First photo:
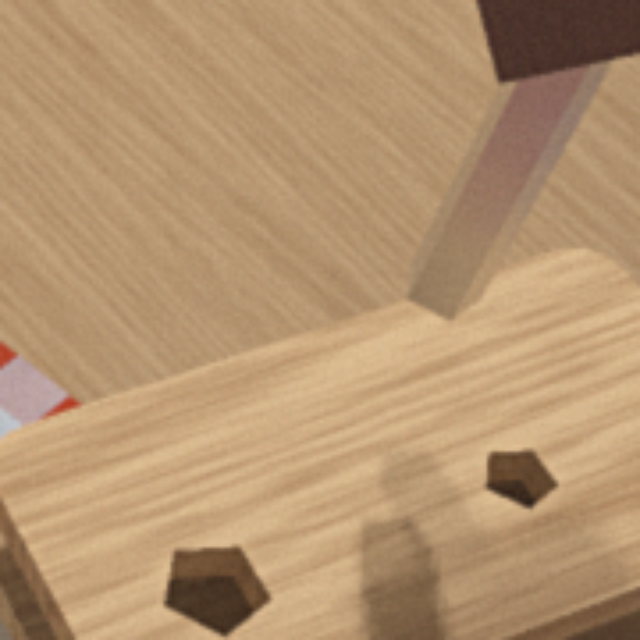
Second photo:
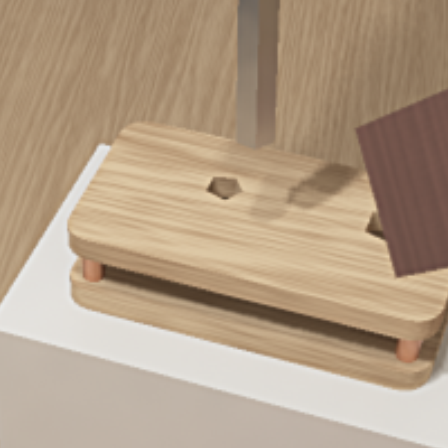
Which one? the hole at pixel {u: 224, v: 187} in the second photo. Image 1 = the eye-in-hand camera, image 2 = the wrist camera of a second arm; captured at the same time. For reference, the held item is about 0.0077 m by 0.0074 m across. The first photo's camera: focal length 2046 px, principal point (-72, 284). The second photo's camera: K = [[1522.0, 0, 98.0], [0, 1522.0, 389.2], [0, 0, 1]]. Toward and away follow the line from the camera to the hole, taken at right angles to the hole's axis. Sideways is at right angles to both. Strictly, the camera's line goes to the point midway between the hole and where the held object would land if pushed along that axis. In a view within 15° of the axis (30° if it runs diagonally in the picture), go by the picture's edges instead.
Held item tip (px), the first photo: (441, 289)
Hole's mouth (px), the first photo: (519, 477)
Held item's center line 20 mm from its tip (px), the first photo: (509, 160)
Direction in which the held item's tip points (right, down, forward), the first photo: [-0.12, 0.60, 0.79]
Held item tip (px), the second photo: (255, 138)
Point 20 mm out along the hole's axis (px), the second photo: (228, 112)
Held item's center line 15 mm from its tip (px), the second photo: (256, 72)
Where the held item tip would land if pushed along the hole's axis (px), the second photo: (249, 227)
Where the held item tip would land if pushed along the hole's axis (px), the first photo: (396, 428)
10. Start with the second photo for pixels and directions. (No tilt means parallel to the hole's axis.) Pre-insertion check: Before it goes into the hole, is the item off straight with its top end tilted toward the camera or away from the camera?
Its top end is tilted 6° away from the camera.
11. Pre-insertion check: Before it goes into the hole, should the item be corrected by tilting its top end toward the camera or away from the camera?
Its top end should be tilted 6° toward the camera.
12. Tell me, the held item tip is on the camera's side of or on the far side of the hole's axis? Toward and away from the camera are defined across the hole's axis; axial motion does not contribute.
Camera's side
